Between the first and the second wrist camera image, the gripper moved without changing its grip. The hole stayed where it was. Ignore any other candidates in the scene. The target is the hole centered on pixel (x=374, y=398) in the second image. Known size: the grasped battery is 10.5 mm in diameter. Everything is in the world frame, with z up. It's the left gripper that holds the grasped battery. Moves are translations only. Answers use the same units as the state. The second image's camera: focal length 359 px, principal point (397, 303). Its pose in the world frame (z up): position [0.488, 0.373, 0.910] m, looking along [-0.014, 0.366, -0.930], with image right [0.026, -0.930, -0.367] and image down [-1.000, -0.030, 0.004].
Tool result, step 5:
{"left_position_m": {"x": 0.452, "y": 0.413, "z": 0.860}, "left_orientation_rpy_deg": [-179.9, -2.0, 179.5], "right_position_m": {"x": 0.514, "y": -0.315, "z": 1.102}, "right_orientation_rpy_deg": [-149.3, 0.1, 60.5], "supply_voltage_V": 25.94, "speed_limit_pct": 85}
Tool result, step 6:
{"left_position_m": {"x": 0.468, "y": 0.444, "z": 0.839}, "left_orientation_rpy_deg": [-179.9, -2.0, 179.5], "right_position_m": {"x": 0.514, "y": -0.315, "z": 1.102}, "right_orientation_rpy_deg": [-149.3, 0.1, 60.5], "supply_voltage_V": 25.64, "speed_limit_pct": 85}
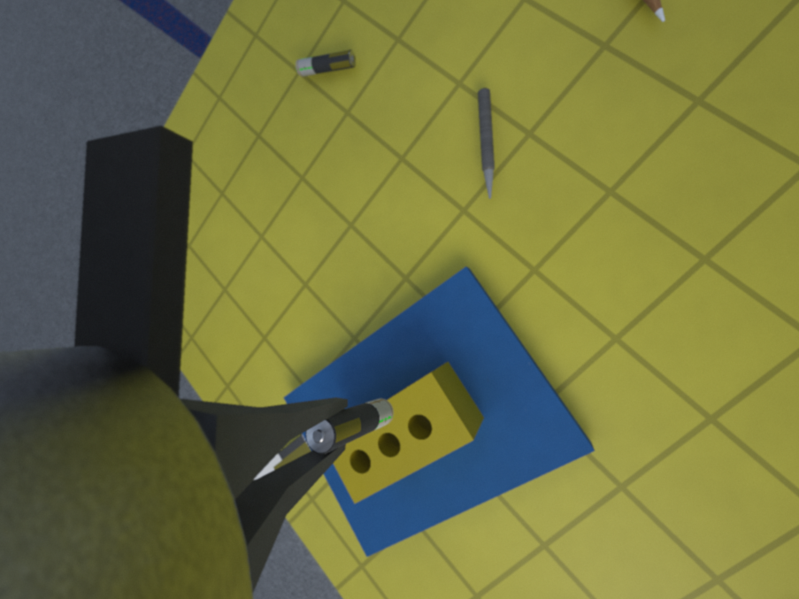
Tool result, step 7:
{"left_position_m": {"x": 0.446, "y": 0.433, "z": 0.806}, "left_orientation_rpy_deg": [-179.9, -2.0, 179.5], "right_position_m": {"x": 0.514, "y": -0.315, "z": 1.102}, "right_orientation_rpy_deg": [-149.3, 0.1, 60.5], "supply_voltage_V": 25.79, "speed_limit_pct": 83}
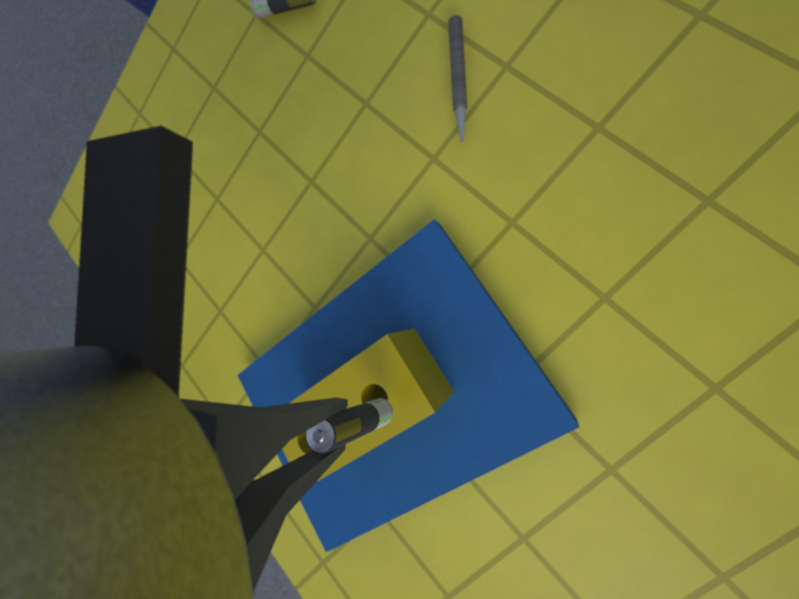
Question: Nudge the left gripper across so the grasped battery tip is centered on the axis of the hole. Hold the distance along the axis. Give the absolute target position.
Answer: {"x": 0.447, "y": 0.442, "z": 0.806}
